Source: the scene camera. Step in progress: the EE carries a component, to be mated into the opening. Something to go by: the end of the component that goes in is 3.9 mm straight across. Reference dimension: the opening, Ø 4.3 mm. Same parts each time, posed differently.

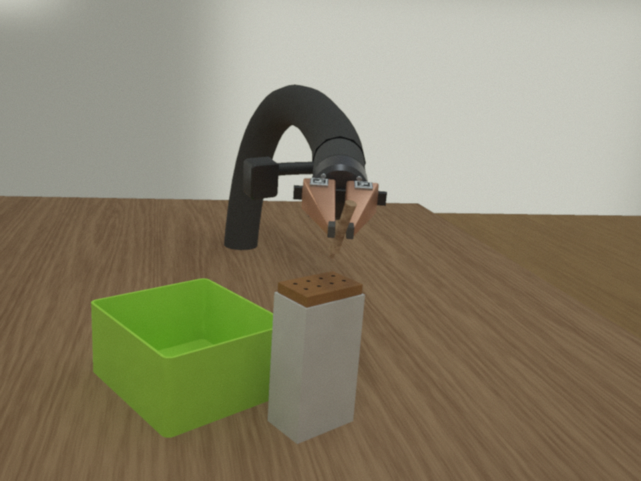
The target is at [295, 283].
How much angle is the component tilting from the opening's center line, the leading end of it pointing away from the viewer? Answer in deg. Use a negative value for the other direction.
17
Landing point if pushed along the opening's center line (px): [328, 290]

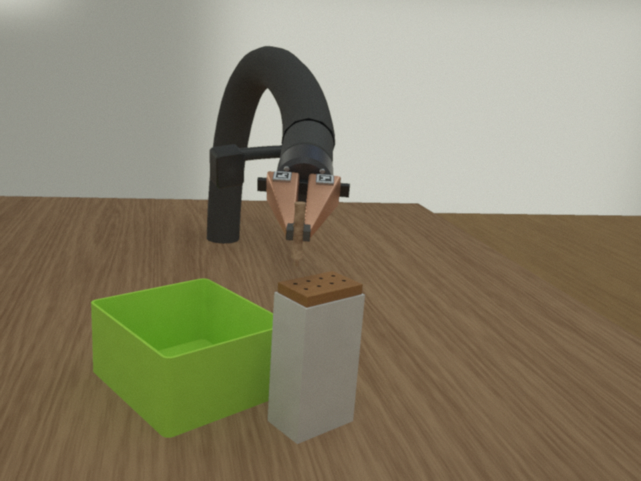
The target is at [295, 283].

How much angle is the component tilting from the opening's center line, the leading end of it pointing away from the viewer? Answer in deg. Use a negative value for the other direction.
0
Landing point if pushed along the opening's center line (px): [294, 287]

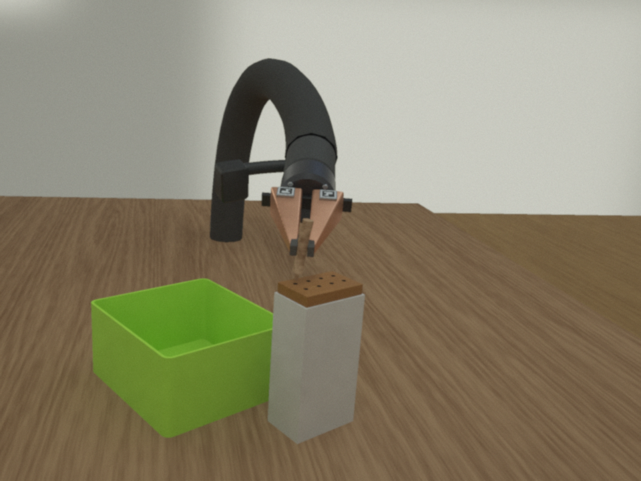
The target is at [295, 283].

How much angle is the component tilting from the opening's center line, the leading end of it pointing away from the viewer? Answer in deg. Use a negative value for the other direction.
0
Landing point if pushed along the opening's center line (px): [295, 283]

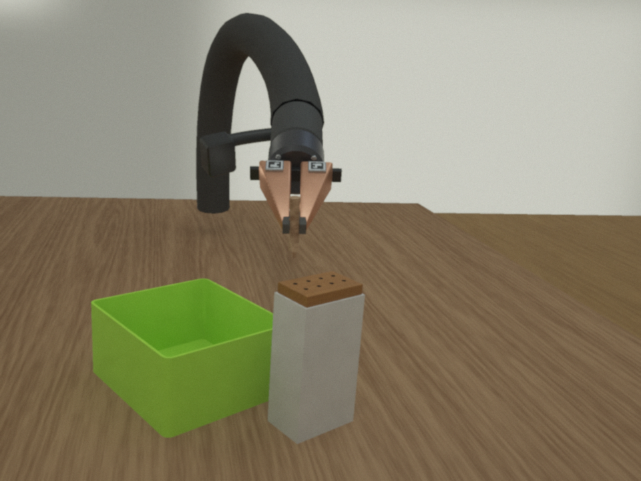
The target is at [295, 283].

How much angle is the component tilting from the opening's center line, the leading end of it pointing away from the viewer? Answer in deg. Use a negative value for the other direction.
6
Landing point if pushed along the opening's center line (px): [292, 281]

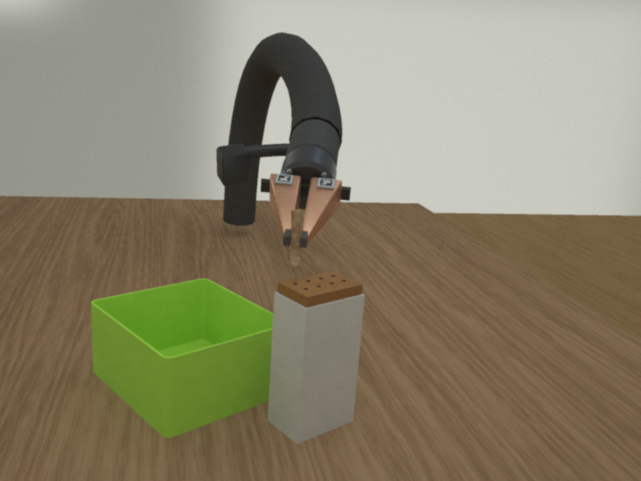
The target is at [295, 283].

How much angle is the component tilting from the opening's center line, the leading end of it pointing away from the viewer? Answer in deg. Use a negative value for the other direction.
-8
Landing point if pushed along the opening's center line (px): [293, 282]

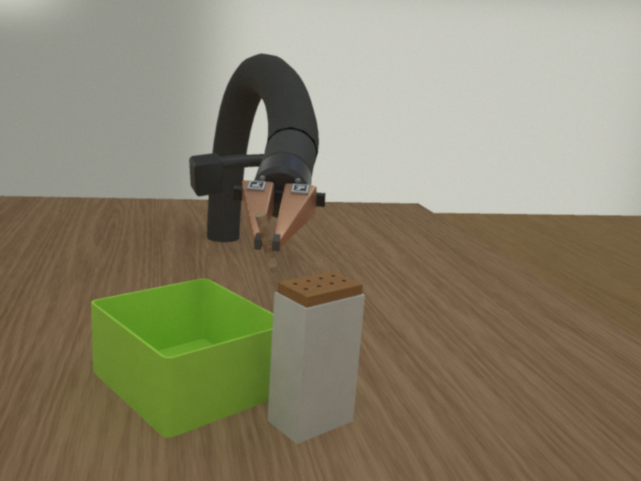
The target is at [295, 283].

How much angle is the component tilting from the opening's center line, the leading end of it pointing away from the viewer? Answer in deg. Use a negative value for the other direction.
9
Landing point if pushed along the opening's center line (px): [272, 283]
